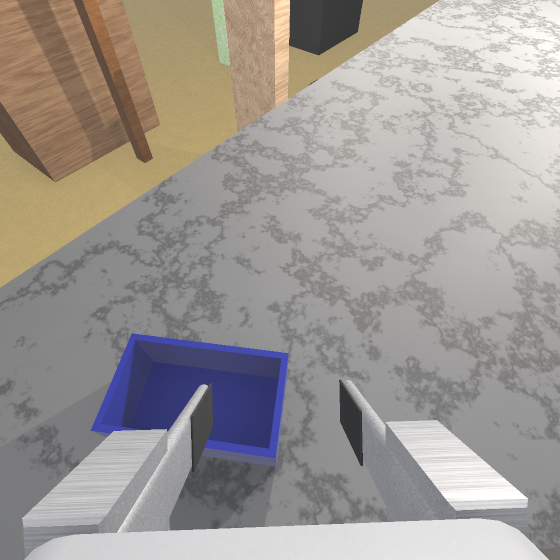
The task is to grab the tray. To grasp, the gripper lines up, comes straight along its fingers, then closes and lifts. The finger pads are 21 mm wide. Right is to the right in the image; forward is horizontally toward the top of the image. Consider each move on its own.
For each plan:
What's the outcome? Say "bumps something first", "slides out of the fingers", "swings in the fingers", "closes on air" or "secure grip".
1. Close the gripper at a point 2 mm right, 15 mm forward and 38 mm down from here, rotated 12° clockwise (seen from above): secure grip
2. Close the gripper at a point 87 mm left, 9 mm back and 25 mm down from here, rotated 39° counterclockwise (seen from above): slides out of the fingers
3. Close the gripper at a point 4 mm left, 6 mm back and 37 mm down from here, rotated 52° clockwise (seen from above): secure grip
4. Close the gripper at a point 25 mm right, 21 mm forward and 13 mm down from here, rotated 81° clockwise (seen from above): closes on air
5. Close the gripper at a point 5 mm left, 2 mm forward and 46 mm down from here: bumps something first
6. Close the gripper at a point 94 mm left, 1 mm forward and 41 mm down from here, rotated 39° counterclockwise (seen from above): secure grip
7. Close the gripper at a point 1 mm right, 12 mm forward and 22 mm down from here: closes on air
